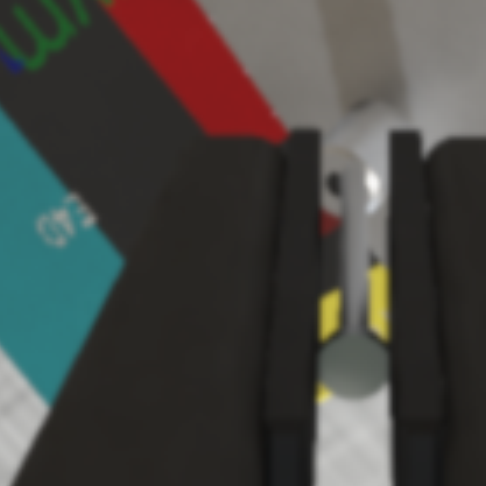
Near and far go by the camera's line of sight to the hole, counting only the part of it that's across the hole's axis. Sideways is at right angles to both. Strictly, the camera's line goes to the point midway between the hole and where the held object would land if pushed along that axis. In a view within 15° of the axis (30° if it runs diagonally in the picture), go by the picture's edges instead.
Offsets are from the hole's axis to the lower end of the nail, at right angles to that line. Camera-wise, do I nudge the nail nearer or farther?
farther
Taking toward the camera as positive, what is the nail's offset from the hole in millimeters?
7 mm
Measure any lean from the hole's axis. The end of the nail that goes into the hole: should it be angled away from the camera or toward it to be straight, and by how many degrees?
Toward the camera, 24°
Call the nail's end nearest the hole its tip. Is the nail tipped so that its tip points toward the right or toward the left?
Its tip points toward the left.
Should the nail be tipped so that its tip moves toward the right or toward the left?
Its tip should move toward the right.
